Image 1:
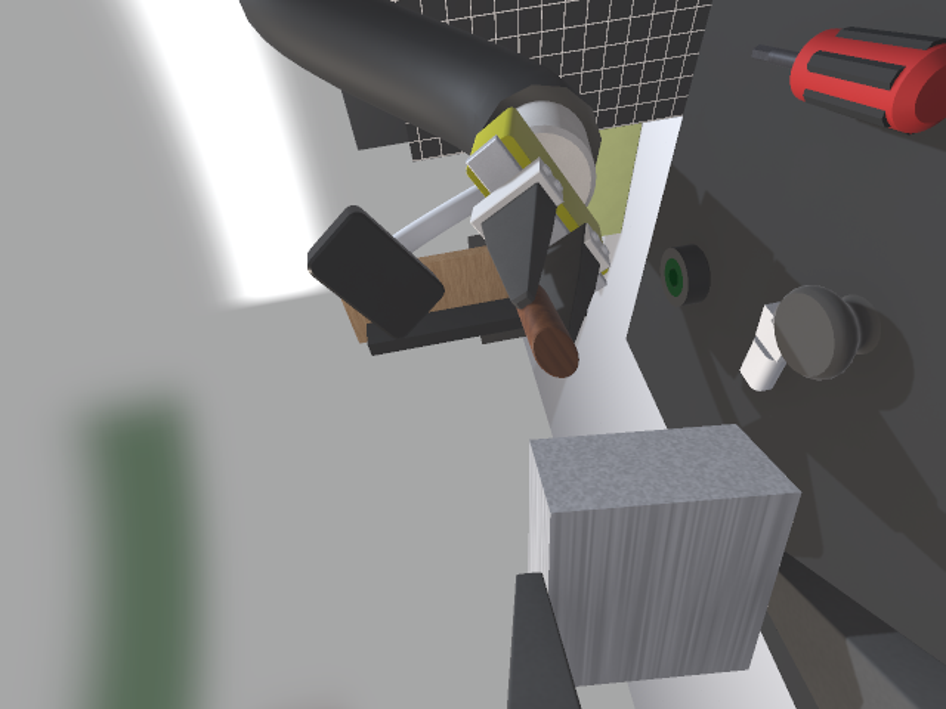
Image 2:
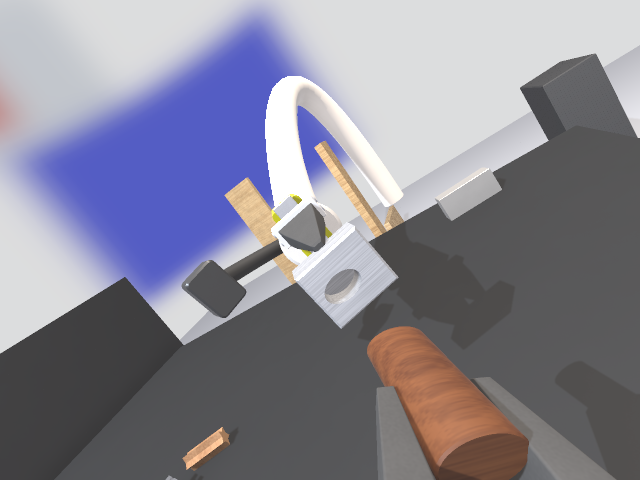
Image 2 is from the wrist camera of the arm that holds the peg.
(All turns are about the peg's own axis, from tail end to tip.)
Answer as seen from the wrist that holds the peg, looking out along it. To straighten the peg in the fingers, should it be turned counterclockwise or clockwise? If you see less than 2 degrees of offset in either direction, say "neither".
clockwise
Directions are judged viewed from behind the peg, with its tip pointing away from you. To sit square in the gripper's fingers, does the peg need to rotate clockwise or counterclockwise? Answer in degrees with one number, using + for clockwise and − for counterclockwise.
+6
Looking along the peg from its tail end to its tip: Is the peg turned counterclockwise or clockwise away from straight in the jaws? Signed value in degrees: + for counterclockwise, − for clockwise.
+6
